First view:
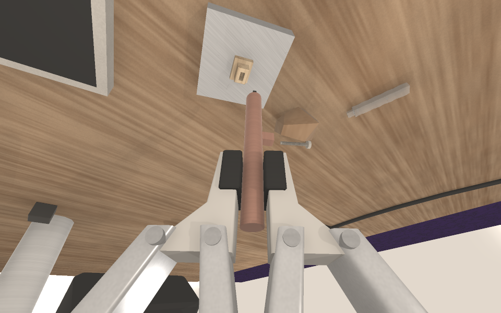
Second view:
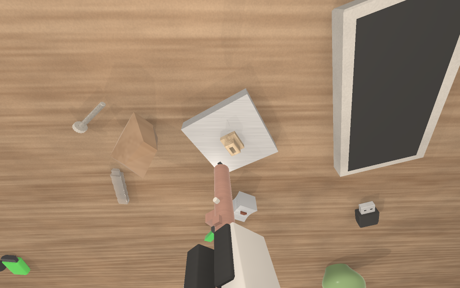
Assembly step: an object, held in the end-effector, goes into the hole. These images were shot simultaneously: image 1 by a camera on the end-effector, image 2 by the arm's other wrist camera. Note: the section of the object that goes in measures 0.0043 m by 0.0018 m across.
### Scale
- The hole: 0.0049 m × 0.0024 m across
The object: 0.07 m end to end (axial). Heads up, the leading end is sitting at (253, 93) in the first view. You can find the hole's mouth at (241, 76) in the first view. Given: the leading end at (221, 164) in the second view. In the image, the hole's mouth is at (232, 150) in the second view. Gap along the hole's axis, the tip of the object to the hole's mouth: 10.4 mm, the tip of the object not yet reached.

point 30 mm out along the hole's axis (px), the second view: (235, 191)

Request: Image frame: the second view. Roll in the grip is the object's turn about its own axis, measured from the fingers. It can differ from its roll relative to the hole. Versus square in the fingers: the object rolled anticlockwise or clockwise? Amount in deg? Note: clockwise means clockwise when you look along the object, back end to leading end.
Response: Can't tell exactly from this view: probably between 28° clockwise and 3° anticlockwise. A closer look or another angle would help.

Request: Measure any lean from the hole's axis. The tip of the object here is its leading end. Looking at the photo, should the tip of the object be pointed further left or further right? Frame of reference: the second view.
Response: It should be pointed further right.

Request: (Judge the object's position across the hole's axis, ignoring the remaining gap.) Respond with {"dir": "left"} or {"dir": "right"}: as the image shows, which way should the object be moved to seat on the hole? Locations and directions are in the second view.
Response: {"dir": "right"}
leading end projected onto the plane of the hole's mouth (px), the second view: (221, 152)

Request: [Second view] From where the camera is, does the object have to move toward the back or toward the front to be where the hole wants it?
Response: front

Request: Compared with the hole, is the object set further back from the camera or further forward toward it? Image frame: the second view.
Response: Further back
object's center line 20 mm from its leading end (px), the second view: (223, 191)
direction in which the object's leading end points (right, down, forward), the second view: [-0.08, -0.55, 0.83]
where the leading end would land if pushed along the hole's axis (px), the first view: (252, 82)

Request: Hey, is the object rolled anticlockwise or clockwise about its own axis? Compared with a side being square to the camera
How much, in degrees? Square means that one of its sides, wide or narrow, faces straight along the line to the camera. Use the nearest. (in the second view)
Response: Unclear from this view: somewhere between 0° and 43° anticlockwise. I'd look again from closer, or from another side.
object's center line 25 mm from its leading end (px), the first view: (253, 127)

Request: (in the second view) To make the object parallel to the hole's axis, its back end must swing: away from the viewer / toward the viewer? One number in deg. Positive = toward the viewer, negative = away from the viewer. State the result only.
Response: -4

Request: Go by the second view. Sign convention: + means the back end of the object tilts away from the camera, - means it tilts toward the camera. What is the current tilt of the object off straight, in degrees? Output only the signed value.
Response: -4

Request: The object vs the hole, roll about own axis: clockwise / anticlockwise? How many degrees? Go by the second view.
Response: Hard to tell from this view: somewhere between 17° clockwise and 14° anticlockwise. A closer look or another angle would help.

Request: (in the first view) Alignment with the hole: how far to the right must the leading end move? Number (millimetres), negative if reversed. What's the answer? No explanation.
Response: -5.3

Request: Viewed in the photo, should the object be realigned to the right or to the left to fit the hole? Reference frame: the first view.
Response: Left
